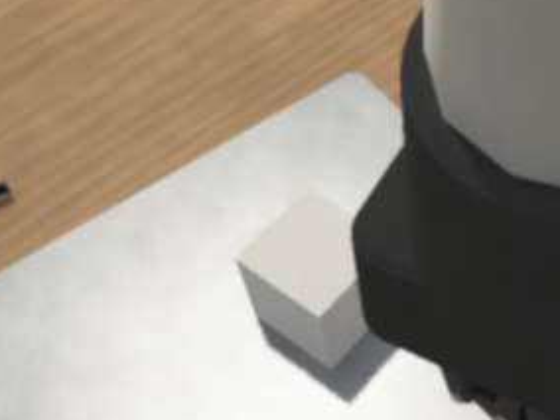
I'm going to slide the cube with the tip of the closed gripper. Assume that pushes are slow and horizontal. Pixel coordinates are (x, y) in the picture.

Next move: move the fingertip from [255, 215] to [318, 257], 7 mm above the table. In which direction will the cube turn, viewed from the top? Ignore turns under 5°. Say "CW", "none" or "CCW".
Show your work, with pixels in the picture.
In the picture, it goes mostly right.
The center of mass is at [320, 278]. Projected to the push's height, it's at [324, 298].
The push's line passes above the center of mass.
Pushing right, above the center of mass, turns it clockwise.
Answer: CW
